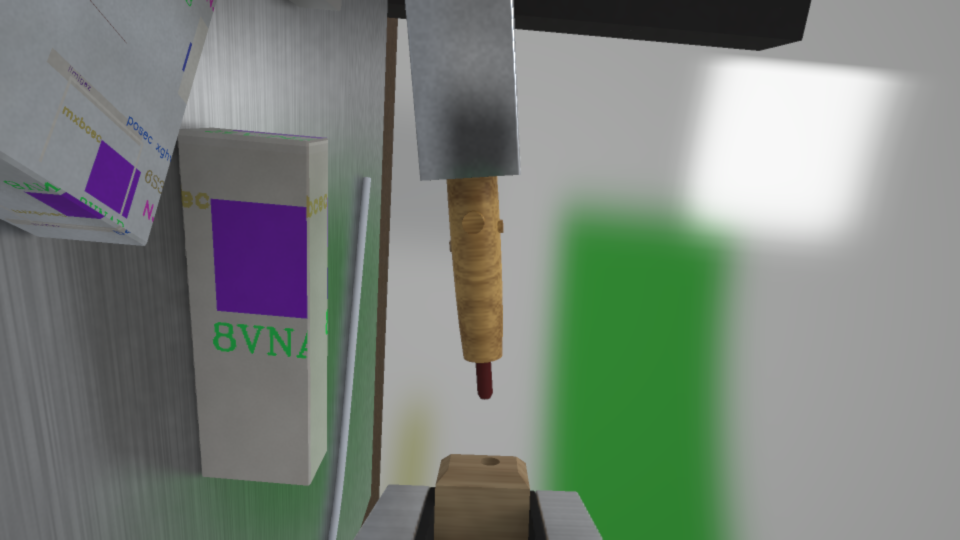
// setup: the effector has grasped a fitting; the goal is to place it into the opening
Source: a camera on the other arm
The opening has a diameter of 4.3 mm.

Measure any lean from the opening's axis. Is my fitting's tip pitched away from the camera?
Yes.
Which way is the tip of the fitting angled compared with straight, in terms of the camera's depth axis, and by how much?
Away from the camera, 8°
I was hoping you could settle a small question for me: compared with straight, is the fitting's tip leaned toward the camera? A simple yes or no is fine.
No
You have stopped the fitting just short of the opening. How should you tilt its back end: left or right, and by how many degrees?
Right, 5°
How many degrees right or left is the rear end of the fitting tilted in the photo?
5° left.
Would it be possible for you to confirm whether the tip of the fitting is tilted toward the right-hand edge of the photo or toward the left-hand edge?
It is tilted toward the right-hand edge.
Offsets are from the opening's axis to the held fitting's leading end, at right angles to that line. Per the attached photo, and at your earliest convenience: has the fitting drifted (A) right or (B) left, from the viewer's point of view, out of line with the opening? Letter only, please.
B
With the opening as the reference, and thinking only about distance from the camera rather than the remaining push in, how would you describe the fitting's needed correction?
Closer to the camera
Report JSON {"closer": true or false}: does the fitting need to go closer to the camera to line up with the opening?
{"closer": true}
